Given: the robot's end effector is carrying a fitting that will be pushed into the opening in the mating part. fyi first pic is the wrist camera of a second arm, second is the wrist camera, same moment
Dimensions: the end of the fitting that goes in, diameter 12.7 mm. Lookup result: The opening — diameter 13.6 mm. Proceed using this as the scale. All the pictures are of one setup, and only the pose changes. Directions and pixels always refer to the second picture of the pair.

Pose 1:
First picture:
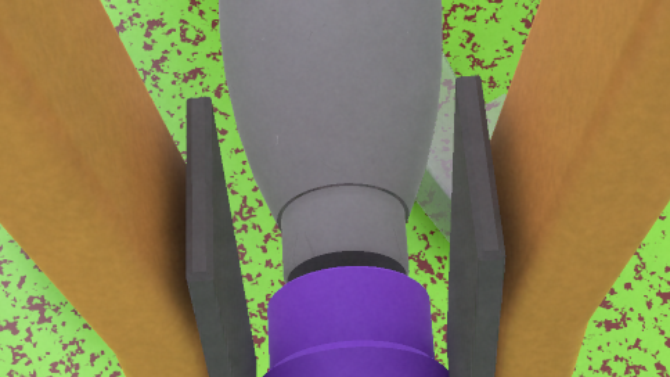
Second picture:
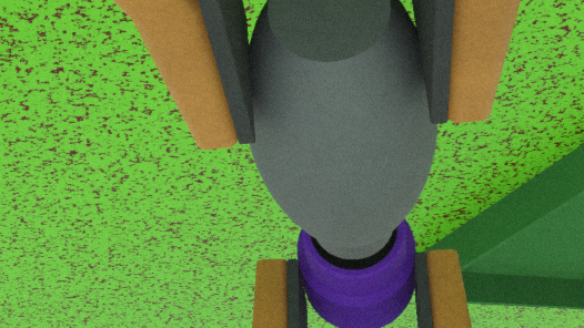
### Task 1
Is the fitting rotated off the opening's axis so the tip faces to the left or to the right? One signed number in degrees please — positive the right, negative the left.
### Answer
0
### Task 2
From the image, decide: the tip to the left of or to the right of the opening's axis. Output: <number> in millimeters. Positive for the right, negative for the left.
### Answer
0.0

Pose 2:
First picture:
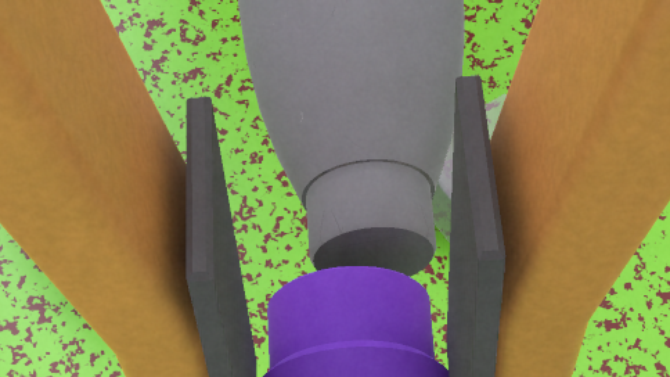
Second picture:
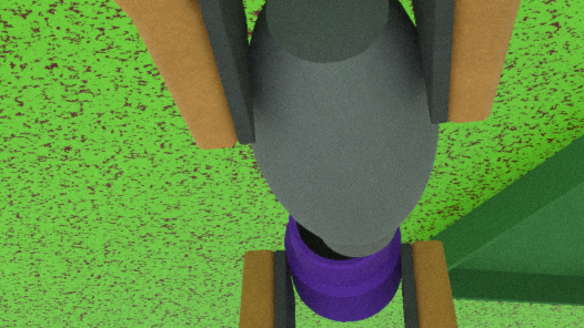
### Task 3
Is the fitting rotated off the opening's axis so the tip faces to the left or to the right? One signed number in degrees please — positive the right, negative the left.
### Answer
1
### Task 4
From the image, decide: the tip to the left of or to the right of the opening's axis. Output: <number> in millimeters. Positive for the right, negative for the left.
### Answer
2.7
